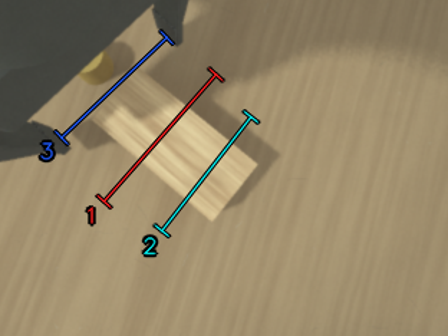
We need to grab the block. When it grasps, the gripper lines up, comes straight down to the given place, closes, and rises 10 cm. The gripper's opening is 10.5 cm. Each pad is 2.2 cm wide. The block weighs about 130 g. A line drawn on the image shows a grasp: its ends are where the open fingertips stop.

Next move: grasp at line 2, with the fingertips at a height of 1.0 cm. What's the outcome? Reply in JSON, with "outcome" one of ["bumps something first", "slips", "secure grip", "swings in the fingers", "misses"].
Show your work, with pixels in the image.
Open fingertips: (161, 230) and (251, 116)
Way in: clear.
The fingers overlap it by 3.5 cm from their tips.
Width at the pads: 4.5 cm
Once gripped, the pads press on it head-on.
Weight: about 130 g
Center of mass: (176, 145), 2.9 cm horizontally from the middle of where it's gripped
The pads can hold that.
Answer: {"outcome": "secure grip"}
